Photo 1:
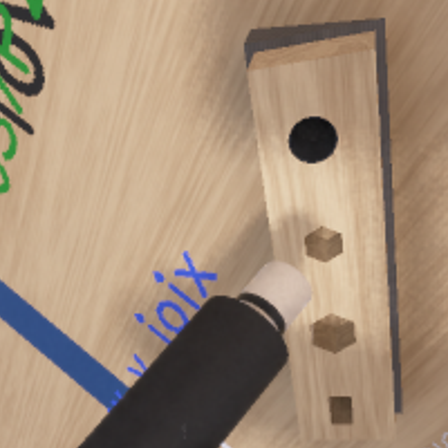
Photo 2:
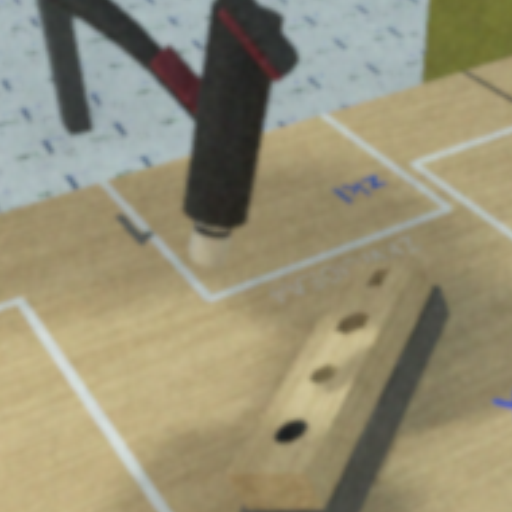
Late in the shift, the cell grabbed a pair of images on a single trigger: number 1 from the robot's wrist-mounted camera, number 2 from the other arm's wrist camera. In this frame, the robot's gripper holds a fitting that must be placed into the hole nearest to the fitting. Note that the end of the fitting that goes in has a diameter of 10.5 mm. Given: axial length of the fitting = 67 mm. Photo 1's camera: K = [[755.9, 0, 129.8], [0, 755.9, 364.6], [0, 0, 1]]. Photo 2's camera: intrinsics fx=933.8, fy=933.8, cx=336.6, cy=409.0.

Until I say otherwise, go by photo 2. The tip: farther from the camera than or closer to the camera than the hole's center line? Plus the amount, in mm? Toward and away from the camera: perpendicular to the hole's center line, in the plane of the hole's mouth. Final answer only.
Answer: Farther, 0.8 mm
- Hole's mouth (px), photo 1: (312, 140)
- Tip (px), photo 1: (288, 281)
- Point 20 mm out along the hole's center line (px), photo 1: (307, 173)
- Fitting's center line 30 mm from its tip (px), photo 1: (188, 400)
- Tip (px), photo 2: (207, 258)
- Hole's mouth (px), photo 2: (291, 431)
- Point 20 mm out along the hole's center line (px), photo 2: (265, 382)
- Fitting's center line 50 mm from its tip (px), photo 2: (236, 79)
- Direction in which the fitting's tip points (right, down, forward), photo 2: [-0.22, 0.80, 0.56]
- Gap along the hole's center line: 63.4 mm
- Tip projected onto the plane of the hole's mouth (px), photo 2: (296, 427)
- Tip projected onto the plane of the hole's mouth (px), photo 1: (309, 148)
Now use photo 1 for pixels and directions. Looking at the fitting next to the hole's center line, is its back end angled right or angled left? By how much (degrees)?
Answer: Left, 26°
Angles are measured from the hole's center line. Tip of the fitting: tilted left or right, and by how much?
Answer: Right by 26°
